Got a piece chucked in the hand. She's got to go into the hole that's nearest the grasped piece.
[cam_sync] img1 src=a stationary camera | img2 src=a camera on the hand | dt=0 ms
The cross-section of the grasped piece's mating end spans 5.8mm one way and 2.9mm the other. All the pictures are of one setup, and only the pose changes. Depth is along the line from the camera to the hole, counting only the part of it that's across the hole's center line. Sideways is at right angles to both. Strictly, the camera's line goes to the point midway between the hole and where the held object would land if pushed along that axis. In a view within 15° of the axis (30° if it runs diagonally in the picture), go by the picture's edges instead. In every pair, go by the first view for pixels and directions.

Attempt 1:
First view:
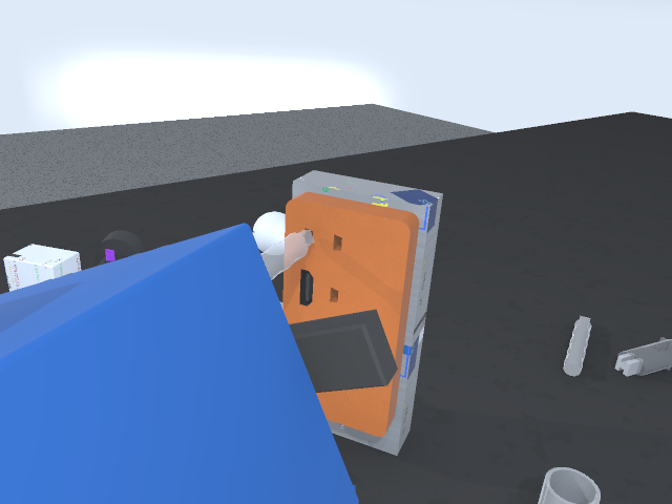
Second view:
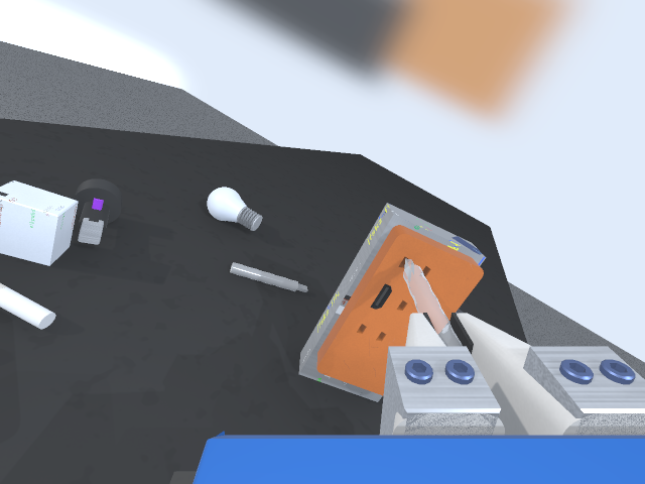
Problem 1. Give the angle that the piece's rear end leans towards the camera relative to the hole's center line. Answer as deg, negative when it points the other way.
0

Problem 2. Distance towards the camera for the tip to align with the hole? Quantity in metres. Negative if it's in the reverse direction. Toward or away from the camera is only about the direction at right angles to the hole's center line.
-0.001

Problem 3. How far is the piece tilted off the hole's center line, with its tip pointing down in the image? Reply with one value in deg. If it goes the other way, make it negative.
0

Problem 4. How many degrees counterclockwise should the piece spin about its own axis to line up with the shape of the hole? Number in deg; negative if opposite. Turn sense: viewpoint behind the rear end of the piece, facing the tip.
-25

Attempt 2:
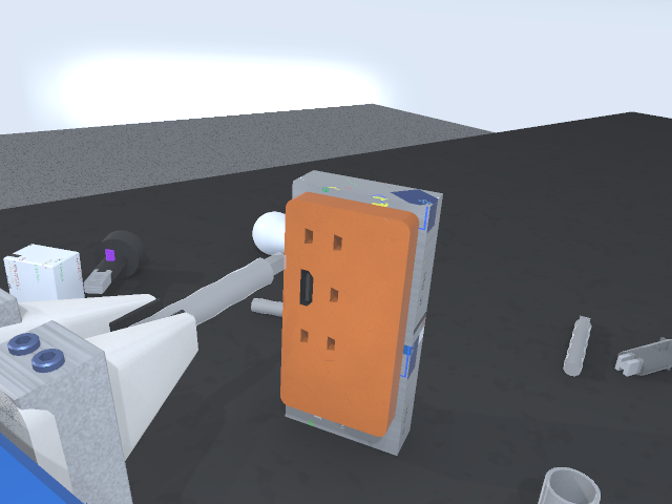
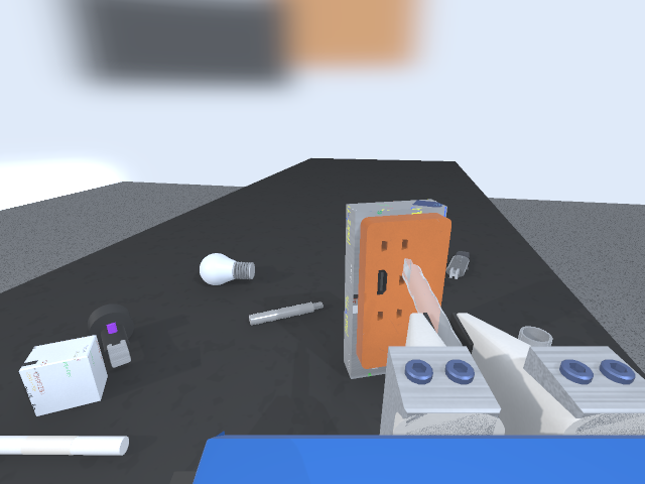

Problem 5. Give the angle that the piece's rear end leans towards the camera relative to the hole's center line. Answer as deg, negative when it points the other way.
-11

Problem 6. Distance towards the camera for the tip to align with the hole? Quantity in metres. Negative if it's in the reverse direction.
-0.001

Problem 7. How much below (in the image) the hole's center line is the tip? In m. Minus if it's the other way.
0.001

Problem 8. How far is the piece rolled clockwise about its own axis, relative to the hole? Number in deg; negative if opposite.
0

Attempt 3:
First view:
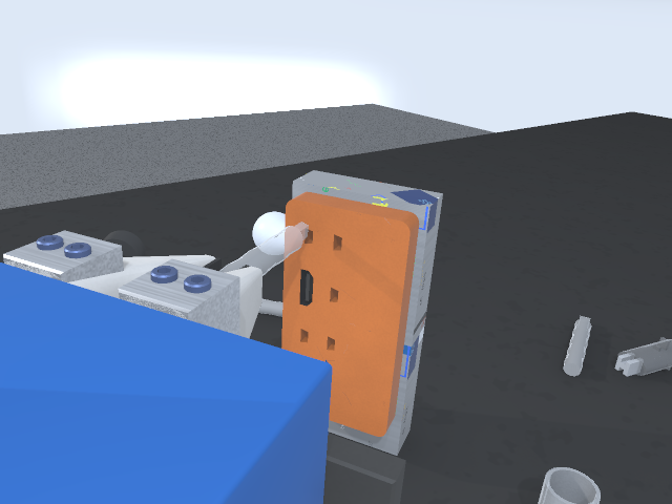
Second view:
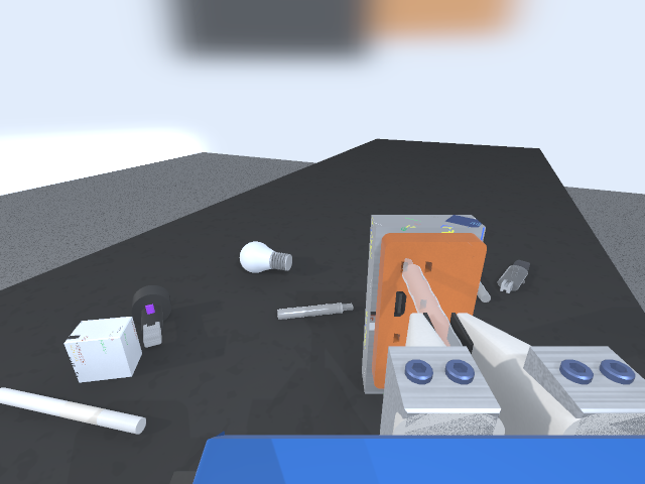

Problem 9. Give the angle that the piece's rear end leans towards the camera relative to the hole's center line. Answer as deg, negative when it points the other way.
0

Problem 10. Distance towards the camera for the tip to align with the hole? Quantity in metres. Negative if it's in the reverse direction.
-0.003

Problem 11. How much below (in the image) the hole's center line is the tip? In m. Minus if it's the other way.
-0.003

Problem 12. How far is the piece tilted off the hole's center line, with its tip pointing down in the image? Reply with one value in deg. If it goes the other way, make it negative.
0

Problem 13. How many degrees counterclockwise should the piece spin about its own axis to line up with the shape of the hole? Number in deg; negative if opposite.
6

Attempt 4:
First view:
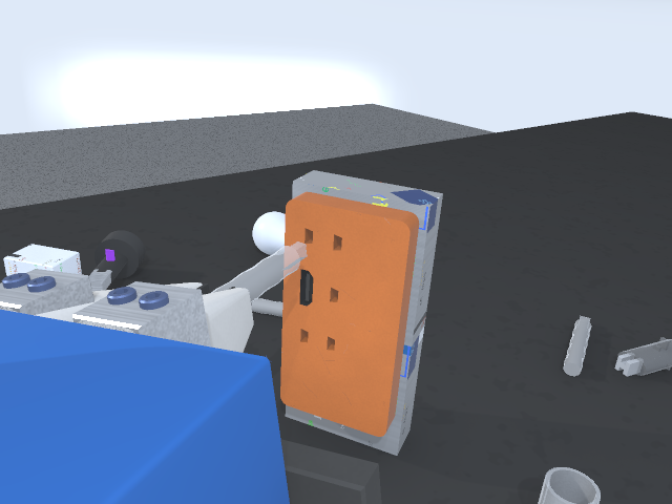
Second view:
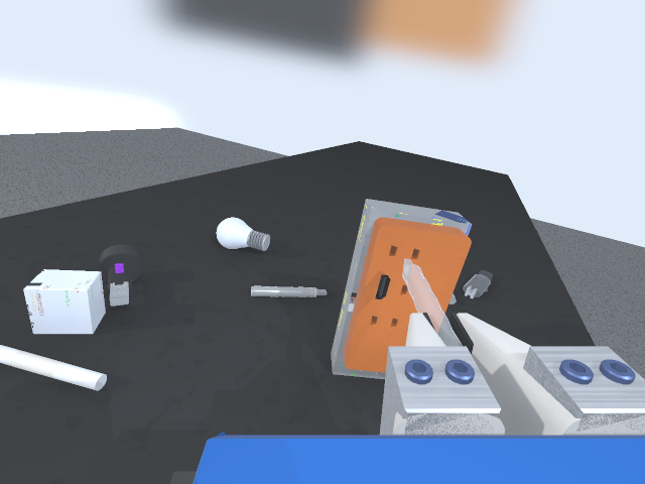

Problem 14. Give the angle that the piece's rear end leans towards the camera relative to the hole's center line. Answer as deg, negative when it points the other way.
-1

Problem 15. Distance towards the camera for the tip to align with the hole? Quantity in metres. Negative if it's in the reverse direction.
-0.003

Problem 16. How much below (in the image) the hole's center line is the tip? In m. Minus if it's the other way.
0.002

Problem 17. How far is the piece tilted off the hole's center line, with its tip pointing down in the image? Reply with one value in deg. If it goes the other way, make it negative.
2

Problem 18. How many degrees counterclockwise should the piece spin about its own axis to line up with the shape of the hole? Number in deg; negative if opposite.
-9

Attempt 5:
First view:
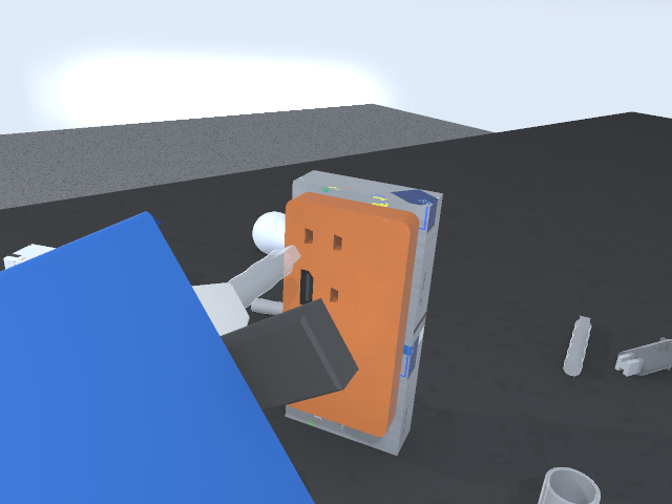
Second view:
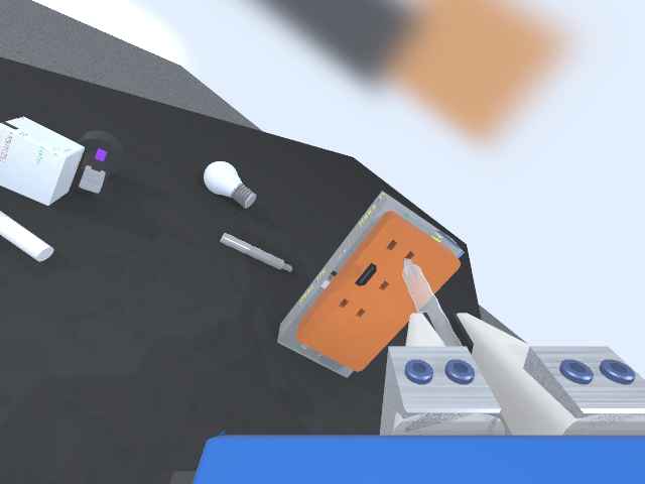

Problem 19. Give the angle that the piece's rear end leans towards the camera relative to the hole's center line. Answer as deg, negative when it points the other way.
0

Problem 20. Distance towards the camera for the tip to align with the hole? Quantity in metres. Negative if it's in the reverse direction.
-0.004

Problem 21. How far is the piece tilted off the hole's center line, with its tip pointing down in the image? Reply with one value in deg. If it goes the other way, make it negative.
0

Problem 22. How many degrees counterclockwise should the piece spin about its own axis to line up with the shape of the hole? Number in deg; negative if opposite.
-39
